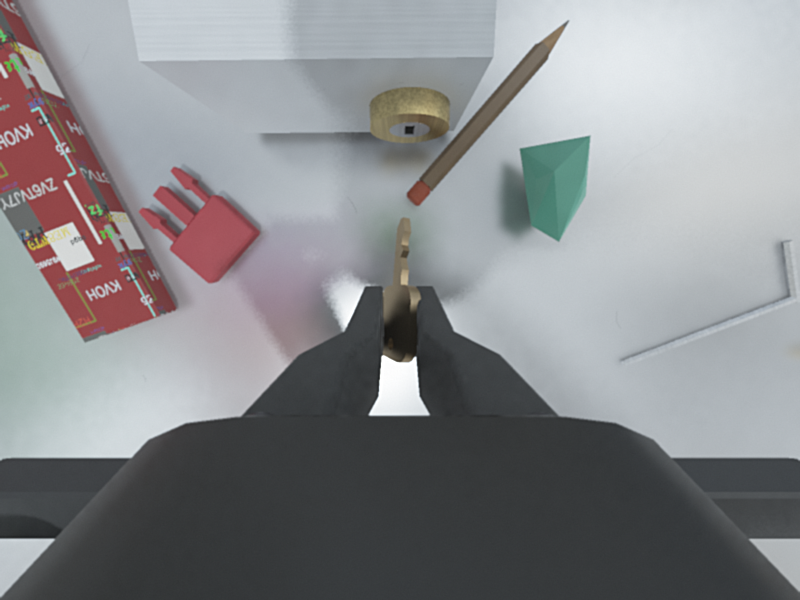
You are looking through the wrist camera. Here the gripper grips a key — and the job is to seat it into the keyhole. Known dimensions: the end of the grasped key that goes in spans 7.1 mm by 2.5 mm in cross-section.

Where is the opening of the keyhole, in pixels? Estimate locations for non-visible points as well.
(409, 130)
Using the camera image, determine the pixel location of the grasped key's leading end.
(405, 218)
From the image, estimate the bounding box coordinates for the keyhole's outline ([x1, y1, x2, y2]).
[404, 125, 415, 134]
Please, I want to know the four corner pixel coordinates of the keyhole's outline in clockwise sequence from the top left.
(404, 125), (415, 125), (413, 134), (404, 134)
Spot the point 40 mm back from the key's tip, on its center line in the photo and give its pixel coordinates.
(396, 334)
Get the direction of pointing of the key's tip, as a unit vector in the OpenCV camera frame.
[0.08, -1.00, 0.04]
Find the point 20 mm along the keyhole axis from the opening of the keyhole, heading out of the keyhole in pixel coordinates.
(409, 195)
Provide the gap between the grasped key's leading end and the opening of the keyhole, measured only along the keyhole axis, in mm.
27.8 mm
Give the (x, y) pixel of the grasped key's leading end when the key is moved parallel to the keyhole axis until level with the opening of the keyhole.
(404, 129)
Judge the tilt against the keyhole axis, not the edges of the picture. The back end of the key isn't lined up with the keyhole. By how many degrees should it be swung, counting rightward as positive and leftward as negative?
+5°
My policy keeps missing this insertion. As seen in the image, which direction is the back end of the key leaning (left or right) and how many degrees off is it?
Left, 5 degrees
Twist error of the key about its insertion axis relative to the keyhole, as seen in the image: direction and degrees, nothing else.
clockwise 24°
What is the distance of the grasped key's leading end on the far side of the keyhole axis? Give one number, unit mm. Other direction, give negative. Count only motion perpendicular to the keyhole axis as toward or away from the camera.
-0.5
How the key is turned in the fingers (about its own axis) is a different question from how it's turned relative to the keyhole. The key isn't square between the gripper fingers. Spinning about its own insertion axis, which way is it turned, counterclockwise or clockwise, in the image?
clockwise
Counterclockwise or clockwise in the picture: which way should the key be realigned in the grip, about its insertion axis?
counterclockwise
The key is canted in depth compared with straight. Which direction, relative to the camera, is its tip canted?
Away from the camera
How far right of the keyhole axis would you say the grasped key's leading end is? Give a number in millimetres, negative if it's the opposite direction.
-1.5
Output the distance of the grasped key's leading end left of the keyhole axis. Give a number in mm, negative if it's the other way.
1.5
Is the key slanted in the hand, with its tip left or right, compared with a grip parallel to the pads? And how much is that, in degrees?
Right, 5°
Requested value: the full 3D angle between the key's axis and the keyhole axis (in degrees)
16°
